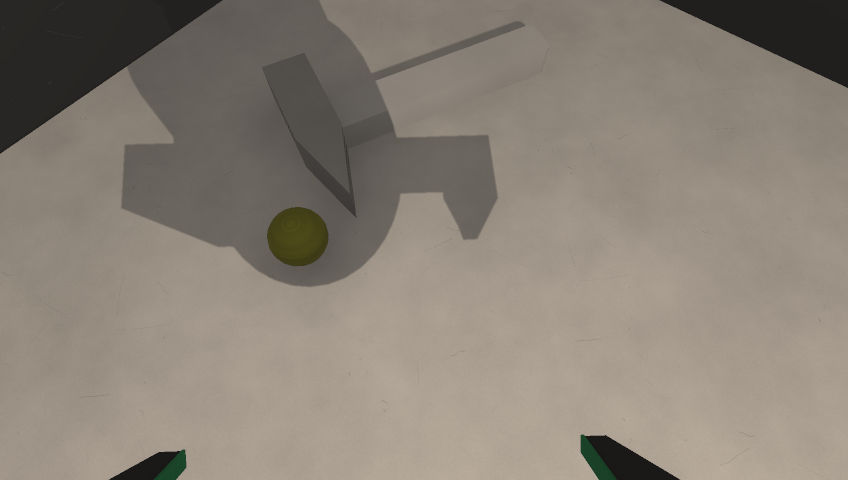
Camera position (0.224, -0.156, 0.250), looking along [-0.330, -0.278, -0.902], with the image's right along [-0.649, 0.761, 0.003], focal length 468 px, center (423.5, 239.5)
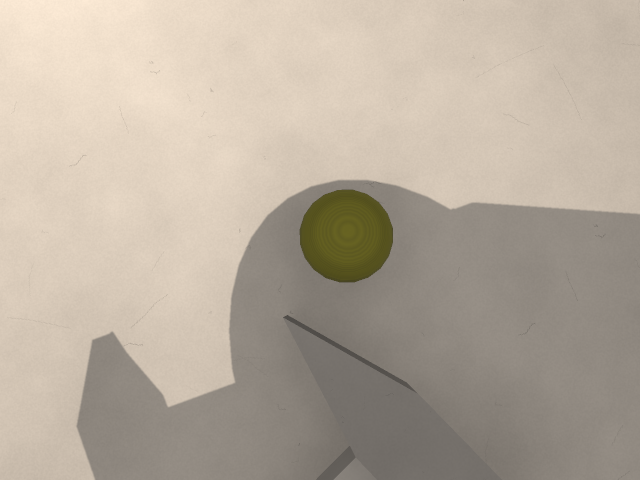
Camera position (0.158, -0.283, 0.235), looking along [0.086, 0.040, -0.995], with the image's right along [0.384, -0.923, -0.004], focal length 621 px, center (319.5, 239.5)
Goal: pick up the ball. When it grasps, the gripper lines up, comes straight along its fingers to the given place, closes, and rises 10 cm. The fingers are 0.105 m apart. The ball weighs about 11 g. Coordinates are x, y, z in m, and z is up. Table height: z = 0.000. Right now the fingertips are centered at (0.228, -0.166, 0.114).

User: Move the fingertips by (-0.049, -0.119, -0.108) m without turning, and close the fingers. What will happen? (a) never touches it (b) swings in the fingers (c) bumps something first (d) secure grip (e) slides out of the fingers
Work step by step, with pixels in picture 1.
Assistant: Open fingertips: (213, 241) and (395, 235)
Their height above the table: 0.006 m
Way in: clear.
The fingers overlap it by 0.028 m from their tips.
Width at the pads: 0.032 m
Once gripped, the pads press on it head-on.
Weight: about 11 g
Center of mass: (298, 236)
The pads can hold that.
Answer: d

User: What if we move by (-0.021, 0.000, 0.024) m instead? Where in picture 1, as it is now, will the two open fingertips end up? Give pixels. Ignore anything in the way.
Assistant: (213, 380) and (660, 364)
